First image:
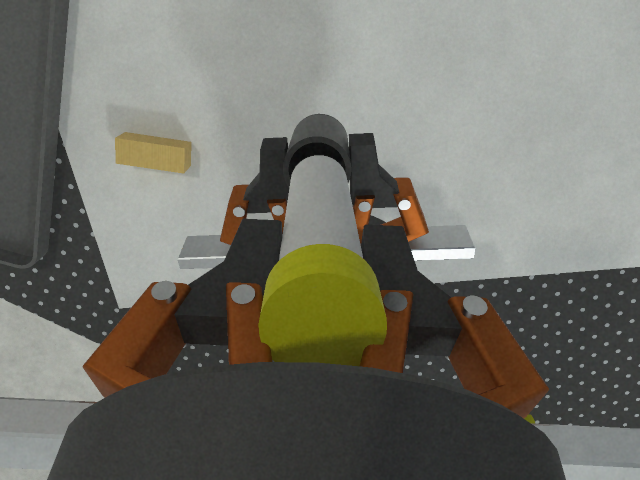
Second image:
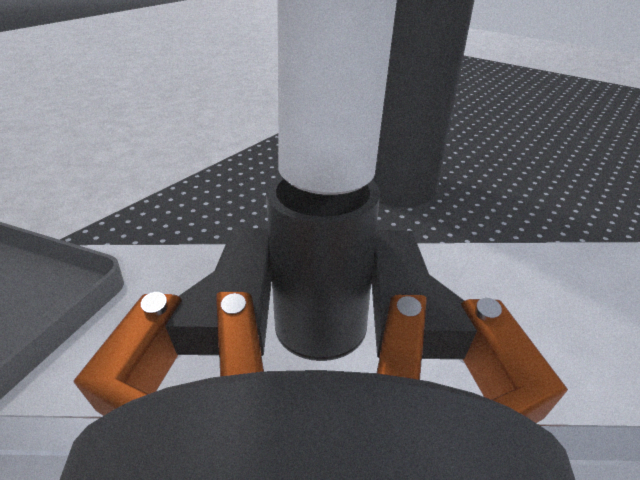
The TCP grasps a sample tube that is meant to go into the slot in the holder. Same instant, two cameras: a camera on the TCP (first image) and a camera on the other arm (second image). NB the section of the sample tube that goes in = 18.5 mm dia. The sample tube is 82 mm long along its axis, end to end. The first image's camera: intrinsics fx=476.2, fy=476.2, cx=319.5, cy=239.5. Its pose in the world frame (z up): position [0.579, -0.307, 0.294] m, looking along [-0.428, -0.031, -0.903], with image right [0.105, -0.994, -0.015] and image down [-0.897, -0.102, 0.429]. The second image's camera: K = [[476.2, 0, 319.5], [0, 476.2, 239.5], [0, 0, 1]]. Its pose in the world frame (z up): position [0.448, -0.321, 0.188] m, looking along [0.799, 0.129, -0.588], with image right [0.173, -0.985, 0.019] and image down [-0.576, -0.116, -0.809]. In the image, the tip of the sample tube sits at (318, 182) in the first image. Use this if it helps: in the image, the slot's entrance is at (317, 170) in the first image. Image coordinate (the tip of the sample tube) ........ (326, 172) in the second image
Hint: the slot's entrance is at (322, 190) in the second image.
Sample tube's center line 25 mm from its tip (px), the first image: (319, 209)
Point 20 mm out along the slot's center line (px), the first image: (315, 190)
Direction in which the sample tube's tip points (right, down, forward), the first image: [-0.01, -0.42, 0.91]
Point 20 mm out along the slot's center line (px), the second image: (324, 93)
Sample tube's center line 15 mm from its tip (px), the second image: (330, 96)
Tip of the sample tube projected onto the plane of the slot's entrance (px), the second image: (325, 196)
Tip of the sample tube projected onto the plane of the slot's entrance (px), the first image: (319, 177)
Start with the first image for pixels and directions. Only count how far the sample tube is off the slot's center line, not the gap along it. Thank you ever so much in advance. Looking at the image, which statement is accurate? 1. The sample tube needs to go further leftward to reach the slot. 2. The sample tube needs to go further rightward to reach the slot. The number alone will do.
1
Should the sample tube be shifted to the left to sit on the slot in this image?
Yes
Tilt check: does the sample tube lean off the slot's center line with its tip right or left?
Left
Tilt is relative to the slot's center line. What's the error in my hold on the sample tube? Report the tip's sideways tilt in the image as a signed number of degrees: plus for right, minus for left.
-2°
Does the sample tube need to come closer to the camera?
Yes.
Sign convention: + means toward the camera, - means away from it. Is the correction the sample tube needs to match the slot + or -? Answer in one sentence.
The correction is +.
